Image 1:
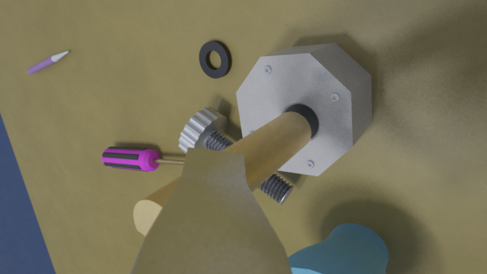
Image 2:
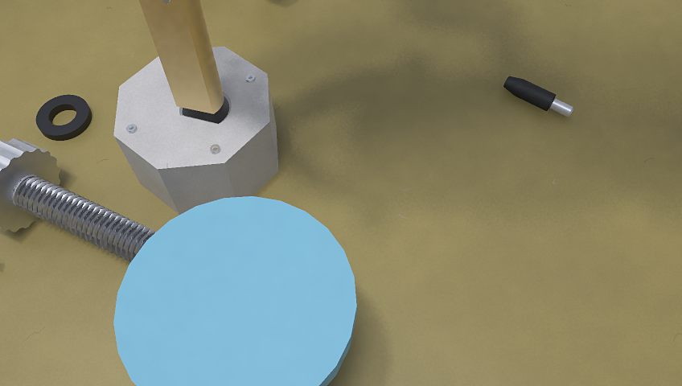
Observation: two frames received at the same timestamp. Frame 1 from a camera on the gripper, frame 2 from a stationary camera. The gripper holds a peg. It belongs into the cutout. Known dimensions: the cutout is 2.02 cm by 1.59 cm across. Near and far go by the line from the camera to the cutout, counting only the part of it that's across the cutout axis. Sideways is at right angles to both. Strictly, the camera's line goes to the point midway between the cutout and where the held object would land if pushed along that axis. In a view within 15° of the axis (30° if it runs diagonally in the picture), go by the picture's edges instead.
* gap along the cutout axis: 7.1 mm
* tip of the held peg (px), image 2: (200, 100)
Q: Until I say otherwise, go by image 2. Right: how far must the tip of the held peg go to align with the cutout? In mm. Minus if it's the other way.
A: 1.1
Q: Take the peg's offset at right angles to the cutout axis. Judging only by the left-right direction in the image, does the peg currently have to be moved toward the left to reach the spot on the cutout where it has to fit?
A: No
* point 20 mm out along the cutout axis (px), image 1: (282, 136)
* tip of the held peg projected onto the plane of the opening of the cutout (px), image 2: (203, 110)
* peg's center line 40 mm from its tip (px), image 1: (251, 160)
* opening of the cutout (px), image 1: (299, 123)
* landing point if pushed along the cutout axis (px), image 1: (298, 126)
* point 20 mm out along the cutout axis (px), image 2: (195, 75)
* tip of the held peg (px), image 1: (292, 130)
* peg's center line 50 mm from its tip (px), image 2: (171, 4)
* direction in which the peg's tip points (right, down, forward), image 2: [0.01, 0.54, 0.84]
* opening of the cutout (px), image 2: (205, 107)
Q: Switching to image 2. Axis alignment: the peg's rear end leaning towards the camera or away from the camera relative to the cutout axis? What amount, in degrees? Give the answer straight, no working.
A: away, 1°
